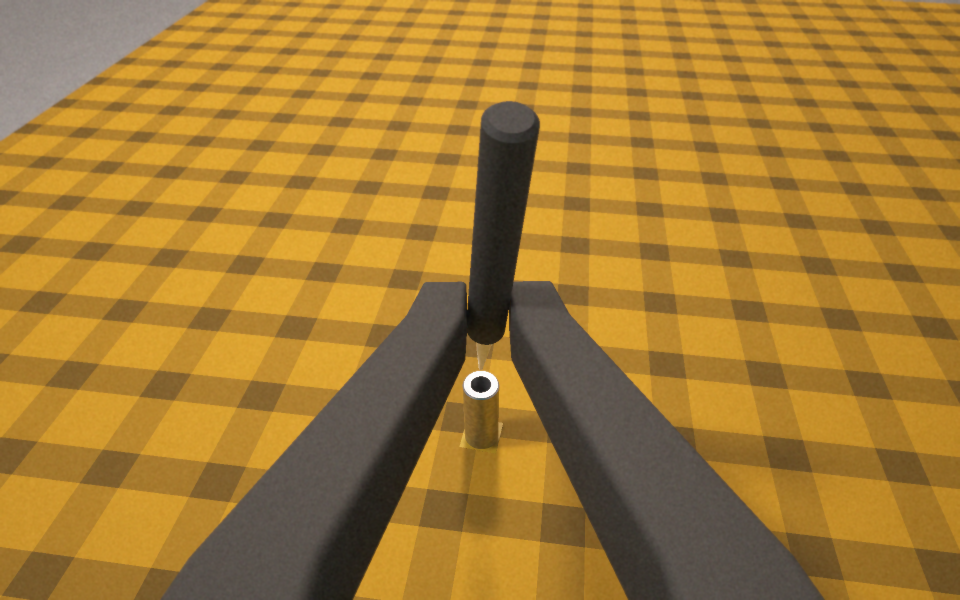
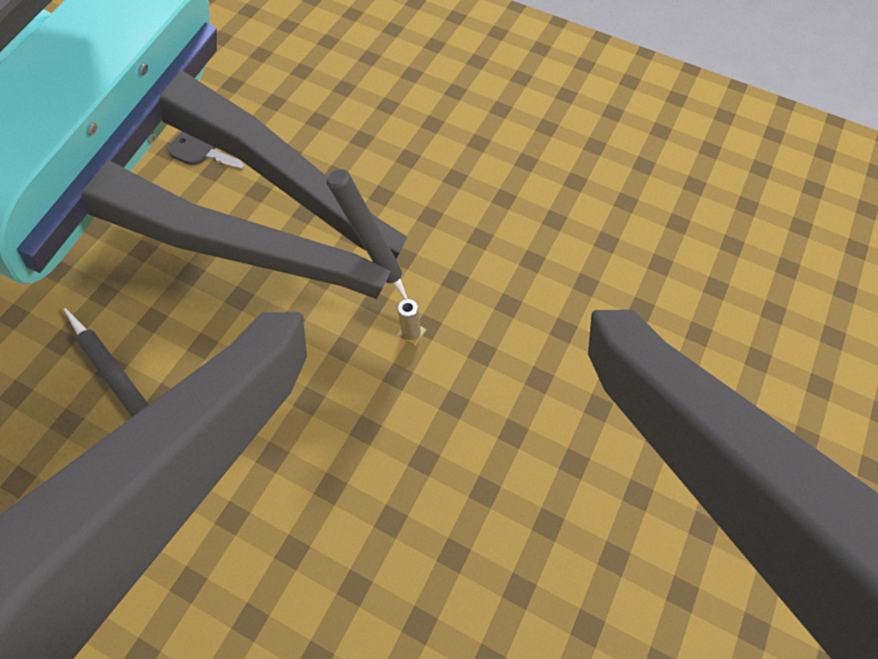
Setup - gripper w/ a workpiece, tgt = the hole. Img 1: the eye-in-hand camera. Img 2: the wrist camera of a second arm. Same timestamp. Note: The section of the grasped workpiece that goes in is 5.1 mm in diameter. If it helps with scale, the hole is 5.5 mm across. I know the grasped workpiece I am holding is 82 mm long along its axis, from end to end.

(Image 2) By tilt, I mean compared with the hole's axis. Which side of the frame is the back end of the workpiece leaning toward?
Left

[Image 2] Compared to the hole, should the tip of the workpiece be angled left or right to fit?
Left.

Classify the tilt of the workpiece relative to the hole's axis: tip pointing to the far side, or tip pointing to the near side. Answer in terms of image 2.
Near side

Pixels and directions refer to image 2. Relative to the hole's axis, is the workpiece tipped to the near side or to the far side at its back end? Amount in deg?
Far side, 2.7°
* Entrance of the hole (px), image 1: (480, 384)
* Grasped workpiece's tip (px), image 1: (480, 368)
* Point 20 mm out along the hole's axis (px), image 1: (480, 331)
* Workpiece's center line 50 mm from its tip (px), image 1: (495, 247)
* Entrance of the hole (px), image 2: (407, 307)
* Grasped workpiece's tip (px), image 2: (406, 299)
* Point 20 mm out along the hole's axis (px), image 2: (404, 283)
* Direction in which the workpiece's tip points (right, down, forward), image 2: [0.26, 0.50, 0.83]
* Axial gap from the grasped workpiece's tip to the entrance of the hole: 7 mm
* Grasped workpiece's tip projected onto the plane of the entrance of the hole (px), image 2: (407, 307)
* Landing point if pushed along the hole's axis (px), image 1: (481, 384)

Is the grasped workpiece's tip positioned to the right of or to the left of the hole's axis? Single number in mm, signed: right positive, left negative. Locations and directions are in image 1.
0
